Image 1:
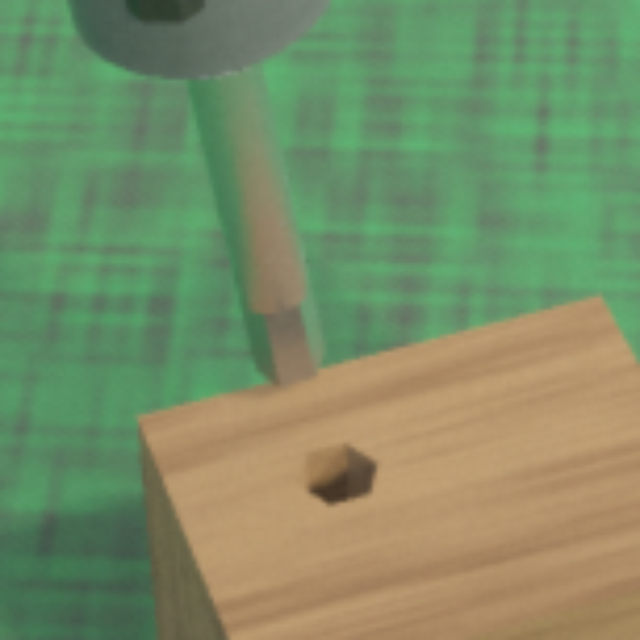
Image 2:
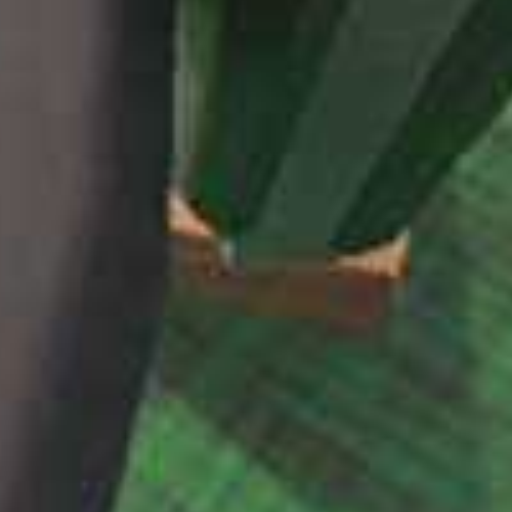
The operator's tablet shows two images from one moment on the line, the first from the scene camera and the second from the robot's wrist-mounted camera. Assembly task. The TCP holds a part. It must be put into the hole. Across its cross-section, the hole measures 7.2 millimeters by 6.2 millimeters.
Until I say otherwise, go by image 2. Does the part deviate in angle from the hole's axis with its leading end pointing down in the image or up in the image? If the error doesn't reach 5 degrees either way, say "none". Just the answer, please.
none
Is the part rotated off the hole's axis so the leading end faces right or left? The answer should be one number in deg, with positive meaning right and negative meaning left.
-7
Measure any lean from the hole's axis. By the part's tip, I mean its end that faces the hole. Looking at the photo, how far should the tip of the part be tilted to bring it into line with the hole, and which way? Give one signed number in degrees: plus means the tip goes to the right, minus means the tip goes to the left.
7°
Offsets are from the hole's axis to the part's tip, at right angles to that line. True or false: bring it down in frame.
False
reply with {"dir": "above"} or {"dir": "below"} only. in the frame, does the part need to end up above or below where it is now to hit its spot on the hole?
{"dir": "above"}
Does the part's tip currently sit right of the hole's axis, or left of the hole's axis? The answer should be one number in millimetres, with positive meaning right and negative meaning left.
-2.3
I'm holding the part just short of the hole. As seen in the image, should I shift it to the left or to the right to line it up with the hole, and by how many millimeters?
To the right, 2.3 mm
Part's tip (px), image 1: (291, 363)
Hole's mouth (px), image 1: (338, 474)
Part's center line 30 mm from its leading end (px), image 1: (235, 120)
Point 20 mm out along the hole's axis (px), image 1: (332, 307)
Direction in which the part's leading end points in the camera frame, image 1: [0.18, 0.66, 0.73]
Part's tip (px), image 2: (250, 243)
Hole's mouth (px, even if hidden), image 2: (278, 126)
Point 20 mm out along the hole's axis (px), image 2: (272, 64)
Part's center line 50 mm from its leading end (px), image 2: (308, 107)
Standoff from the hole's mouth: 1.4 mm
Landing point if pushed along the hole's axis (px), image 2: (250, 246)
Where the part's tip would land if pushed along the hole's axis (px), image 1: (291, 374)
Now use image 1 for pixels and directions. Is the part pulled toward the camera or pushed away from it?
pushed
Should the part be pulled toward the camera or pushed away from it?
pulled
